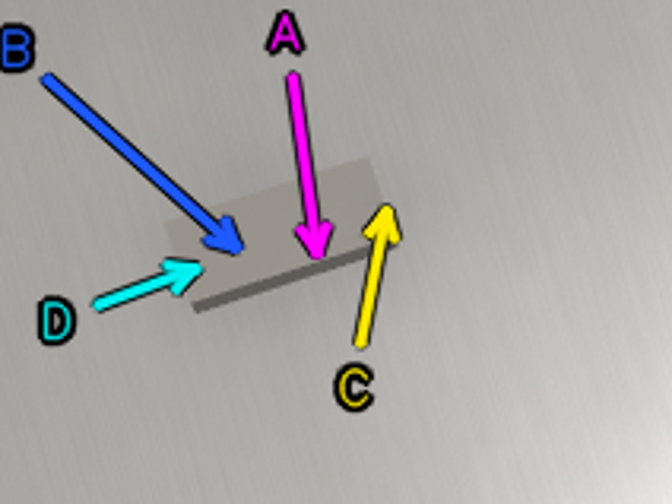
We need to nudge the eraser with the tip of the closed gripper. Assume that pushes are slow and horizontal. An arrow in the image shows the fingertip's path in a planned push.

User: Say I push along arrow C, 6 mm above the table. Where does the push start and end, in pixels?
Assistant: From [360, 343] to [386, 211]

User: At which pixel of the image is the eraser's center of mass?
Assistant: [281, 235]

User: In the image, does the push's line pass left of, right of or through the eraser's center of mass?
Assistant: Right of it

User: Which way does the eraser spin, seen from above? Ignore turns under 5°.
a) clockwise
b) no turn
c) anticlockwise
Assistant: c
